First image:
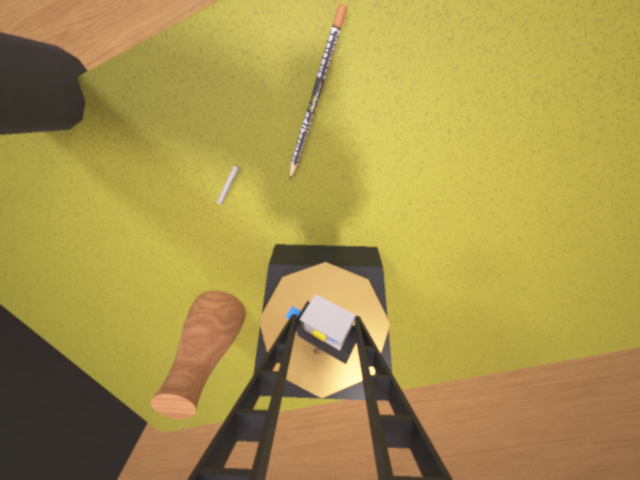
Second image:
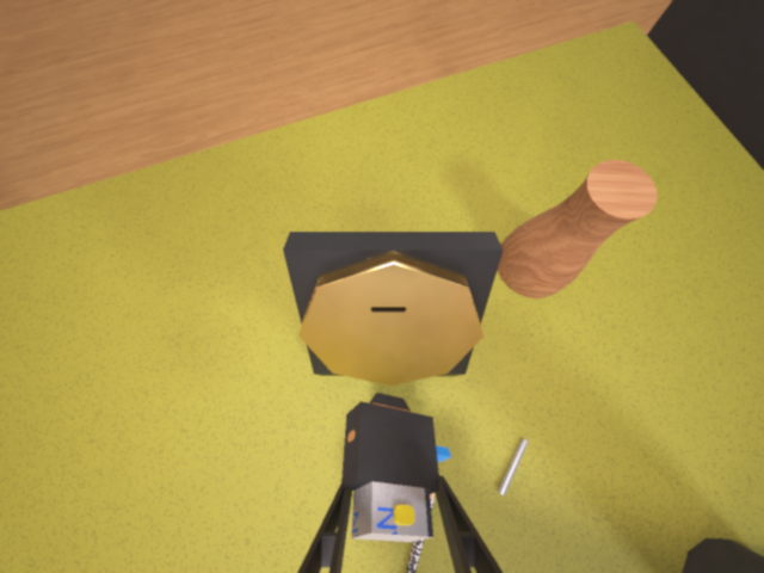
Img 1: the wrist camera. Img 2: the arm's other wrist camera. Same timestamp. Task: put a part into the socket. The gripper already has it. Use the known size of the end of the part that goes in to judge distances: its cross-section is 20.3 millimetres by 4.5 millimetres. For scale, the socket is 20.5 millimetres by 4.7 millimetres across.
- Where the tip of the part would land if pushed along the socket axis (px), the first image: (325, 354)
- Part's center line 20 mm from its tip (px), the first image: (327, 334)
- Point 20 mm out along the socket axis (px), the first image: (326, 347)
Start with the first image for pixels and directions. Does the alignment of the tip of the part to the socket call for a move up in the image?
Yes
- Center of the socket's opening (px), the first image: (325, 351)
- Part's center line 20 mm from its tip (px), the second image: (390, 444)
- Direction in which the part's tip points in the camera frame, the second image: [0.00, -0.73, 0.68]
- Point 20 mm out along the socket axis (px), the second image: (388, 336)
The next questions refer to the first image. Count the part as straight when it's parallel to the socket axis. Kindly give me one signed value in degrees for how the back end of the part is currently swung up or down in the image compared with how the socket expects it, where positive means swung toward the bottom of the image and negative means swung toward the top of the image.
-5°
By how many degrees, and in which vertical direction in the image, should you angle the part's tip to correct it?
5° up
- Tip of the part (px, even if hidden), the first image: (326, 342)
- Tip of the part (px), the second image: (389, 396)
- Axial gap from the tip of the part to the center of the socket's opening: 55.4 mm
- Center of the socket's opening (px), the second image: (388, 309)
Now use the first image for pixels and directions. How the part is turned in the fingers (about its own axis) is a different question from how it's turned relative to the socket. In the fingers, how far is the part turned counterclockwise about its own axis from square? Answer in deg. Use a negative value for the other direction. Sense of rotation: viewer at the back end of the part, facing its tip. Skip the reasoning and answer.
-28
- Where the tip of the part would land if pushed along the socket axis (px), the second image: (388, 307)
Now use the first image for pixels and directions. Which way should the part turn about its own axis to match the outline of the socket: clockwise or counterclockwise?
Counterclockwise
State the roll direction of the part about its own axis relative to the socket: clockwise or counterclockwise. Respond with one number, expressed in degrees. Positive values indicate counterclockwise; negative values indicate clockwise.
-28
